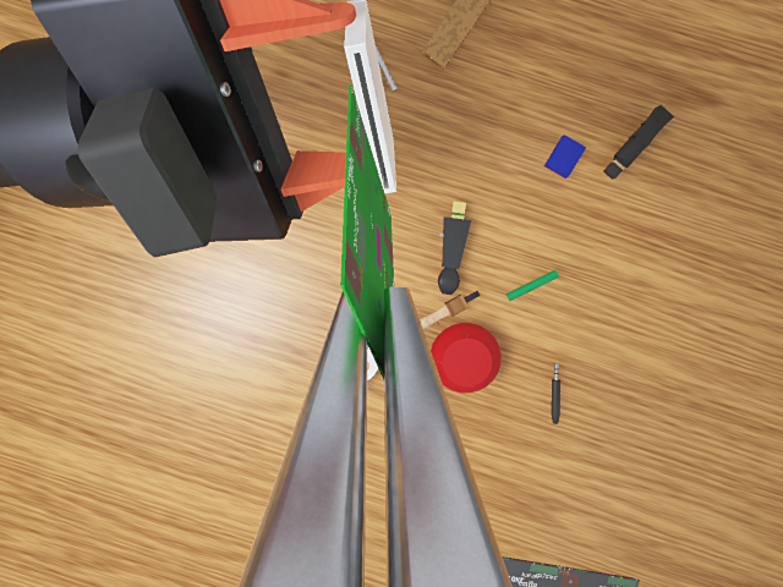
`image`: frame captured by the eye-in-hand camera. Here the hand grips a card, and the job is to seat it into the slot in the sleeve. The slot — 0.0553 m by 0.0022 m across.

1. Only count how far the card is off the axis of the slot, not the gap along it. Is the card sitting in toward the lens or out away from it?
out
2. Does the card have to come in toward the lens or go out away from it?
in
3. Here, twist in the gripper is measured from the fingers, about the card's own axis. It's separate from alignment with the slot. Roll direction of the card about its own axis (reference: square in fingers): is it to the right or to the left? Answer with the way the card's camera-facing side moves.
Left
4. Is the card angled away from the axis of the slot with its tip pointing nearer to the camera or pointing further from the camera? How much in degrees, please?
0 degrees
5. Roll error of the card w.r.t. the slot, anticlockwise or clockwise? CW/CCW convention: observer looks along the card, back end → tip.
Anticlockwise
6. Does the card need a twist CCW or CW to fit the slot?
It needs a 3° twist CW.
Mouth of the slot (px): [373, 128]
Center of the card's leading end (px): [372, 155]
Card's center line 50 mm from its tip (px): [373, 254]
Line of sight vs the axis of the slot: 31 degrees
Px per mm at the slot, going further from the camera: 2.5
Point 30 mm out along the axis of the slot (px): [374, 178]
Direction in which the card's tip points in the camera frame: [-0.03, -0.75, 0.66]
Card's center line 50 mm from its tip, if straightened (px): [373, 254]
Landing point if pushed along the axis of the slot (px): [371, 137]
